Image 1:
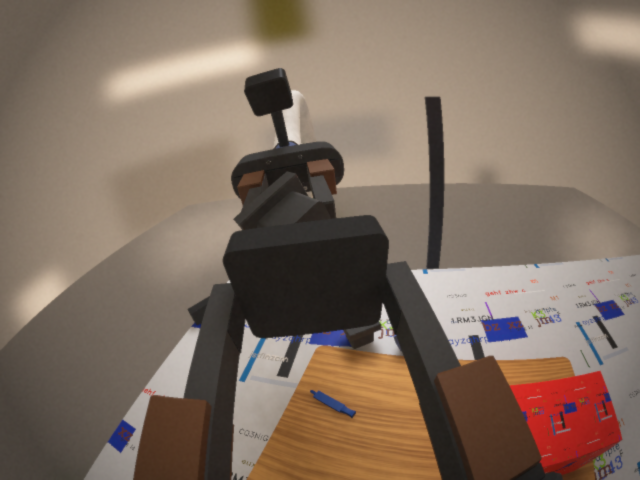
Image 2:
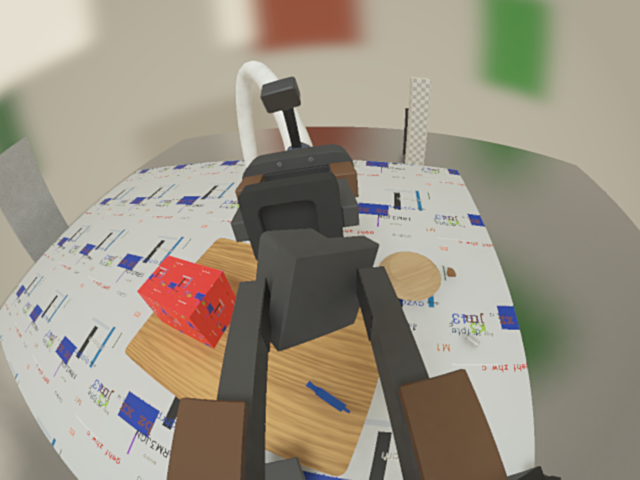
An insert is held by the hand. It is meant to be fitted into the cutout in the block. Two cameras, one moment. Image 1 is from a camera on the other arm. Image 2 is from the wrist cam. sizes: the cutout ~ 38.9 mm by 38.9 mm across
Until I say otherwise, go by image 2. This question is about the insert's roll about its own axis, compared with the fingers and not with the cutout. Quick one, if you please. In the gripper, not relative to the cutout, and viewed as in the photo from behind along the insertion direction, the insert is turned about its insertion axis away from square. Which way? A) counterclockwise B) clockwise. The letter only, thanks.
B

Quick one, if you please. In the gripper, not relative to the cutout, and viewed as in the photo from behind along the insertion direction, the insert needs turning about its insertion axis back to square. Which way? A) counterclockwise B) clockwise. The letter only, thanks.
A

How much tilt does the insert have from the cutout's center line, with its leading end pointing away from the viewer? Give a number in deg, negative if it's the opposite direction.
8

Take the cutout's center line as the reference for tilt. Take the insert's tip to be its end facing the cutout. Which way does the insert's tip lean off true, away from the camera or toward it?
Away

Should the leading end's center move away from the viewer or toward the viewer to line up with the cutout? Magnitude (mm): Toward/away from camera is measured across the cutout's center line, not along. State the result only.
away, 0.2 mm

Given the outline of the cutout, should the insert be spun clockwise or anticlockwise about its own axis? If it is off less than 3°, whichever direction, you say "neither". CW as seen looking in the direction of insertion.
anticlockwise

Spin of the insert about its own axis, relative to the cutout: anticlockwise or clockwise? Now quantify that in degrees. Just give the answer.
clockwise, 22°

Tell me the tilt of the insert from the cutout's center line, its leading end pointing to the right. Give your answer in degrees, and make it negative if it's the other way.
-33

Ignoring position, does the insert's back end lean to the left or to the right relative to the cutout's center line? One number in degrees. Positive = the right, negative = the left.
33
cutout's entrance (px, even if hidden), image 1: (314, 277)
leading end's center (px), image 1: (312, 238)
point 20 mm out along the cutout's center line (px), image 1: (312, 254)
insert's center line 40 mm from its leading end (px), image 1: (279, 219)
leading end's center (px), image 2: (285, 258)
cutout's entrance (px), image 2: (290, 229)
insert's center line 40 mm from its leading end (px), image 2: (329, 296)
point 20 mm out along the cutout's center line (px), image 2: (289, 245)
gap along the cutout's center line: 35.2 mm
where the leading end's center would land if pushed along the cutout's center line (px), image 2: (288, 228)
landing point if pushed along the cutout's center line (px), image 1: (317, 276)

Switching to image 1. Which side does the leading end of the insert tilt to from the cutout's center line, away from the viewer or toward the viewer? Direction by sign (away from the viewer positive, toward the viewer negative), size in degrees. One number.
-2

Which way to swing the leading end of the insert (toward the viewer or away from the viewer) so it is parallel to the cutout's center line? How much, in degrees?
away, 2°
